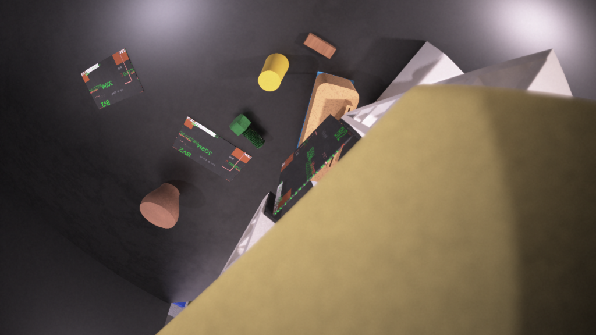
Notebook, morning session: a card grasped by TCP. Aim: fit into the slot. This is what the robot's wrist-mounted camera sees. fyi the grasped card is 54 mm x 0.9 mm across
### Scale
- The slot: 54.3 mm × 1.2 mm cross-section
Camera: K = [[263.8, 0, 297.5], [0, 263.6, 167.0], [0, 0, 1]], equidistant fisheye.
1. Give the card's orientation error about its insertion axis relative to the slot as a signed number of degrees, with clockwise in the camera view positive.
29.5°

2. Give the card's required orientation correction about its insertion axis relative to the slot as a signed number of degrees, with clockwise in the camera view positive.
-29.5°

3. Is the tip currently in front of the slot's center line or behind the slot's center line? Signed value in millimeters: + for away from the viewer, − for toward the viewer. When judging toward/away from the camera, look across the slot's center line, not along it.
-5

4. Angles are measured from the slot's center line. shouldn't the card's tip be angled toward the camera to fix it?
yes

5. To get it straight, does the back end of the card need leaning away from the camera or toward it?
Away from the camera

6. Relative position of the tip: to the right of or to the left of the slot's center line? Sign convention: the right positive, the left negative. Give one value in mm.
-26

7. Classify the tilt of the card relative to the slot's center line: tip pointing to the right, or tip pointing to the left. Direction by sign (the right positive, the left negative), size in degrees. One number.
-4.3

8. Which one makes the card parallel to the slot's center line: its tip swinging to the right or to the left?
Right

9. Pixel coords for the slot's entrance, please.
x=339, y=139

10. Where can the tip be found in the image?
x=306, y=139

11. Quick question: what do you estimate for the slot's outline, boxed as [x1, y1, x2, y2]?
[329, 109, 349, 165]

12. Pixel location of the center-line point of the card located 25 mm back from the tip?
x=307, y=146

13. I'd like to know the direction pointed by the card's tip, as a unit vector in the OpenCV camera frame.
[0.00, -0.30, 0.95]

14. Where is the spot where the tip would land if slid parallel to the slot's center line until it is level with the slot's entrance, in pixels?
x=306, y=136
